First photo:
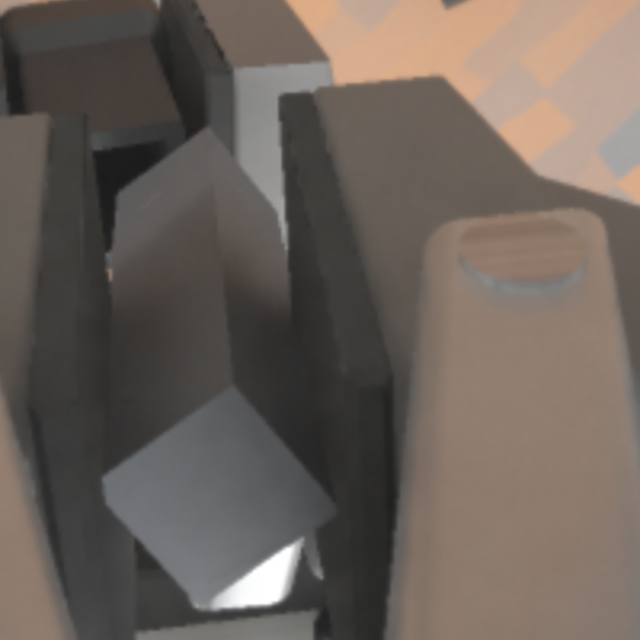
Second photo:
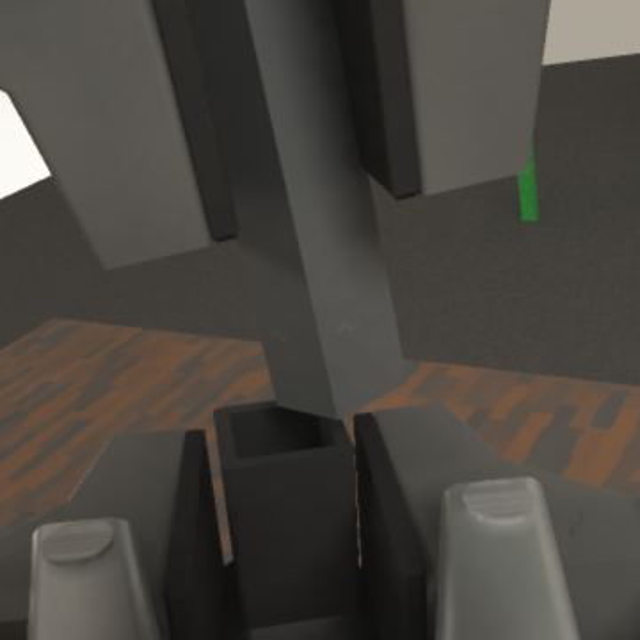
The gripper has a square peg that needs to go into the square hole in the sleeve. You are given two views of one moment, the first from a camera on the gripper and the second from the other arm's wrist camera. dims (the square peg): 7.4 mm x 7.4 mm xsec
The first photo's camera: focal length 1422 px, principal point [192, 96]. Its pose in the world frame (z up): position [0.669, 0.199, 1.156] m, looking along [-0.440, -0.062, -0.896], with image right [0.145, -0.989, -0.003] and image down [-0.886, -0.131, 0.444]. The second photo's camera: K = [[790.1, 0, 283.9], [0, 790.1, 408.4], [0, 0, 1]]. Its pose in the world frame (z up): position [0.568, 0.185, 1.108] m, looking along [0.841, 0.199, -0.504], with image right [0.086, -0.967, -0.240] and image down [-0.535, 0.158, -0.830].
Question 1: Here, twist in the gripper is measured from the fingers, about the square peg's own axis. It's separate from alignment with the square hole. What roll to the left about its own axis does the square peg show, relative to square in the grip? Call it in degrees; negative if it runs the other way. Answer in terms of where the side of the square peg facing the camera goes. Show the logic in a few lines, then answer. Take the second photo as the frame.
Across its tip, its midline runs from [306, 412] to [374, 377]
Square in the fingers, that would run from [295, 405] to [386, 382]
So it's rolled about 33° to the right
Answer: -33
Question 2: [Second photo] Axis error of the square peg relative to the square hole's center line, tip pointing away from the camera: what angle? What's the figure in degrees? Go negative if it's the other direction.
-7
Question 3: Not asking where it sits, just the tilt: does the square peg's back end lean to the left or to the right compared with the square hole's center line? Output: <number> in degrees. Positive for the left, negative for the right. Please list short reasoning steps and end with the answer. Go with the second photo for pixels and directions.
Tip at [341, 394]
20 mm back along its center line: [284, 134]
If it were straight, that would be at [327, 130]
The difference has a component of 43.0 px to the left
At about 14.48 px/mm, that's 43.0 / 14.48 = 3.0 mm
Its back end leans asin(3.0 / 20) = 9° that way, so its tip points to the right
Answer: 9
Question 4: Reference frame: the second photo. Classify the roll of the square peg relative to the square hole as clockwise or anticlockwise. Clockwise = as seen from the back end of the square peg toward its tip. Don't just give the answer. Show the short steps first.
Across its tip, its midline runs from [306, 412] to [374, 377]
Matched to the square hole, that would run from [295, 406] to [386, 382]
So it's rolled about 31° anticlockwise
Answer: anticlockwise
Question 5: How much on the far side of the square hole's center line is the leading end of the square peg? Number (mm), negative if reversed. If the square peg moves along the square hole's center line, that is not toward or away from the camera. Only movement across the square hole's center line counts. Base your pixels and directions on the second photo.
0.8
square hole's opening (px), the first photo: [116, 199]
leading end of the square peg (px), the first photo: [197, 202]
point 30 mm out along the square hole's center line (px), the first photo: [188, 489]
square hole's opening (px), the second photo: [279, 428]
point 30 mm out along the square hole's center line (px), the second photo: [240, 9]
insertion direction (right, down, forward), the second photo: [0.08, 0.88, 0.46]
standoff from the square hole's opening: 2.3 mm
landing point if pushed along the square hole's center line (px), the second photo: [342, 419]
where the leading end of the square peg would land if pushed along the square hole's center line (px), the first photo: [192, 186]
